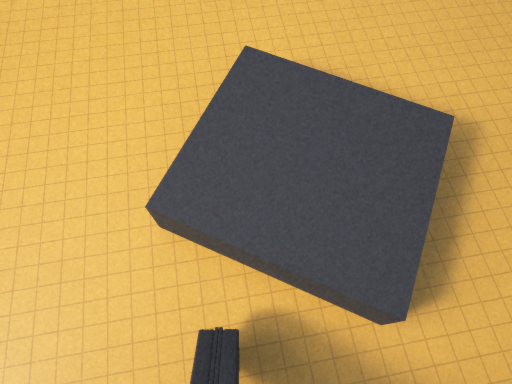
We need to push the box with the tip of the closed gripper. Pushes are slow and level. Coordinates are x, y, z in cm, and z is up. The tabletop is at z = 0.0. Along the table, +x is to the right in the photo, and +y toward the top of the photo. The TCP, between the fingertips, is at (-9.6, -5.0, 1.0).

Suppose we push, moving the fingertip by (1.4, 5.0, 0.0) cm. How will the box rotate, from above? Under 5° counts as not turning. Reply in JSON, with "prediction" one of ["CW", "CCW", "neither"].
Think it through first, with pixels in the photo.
The push goes from (219, 344) to (259, 212).
In the photo, it goes mostly up.
The center of mass is at (306, 171).
The push's line passes left of the center of mass.
Pushing up, left of the center of mass, turns it clockwise.
Answer: {"prediction": "CW"}
